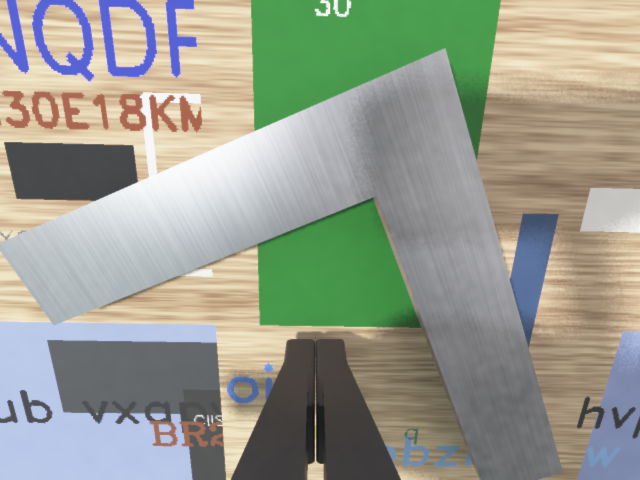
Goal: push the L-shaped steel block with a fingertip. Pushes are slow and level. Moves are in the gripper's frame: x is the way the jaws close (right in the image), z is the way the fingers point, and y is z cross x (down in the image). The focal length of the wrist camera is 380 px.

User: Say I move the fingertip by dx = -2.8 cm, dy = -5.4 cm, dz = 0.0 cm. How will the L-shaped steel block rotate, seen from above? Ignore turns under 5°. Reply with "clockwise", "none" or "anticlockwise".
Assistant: clockwise

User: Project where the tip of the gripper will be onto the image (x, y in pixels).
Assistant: (191, 165)

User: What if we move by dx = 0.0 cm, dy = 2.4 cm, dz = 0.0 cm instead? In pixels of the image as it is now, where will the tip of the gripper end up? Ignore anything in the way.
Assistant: (315, 433)

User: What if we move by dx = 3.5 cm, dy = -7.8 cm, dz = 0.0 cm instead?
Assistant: (478, 52)
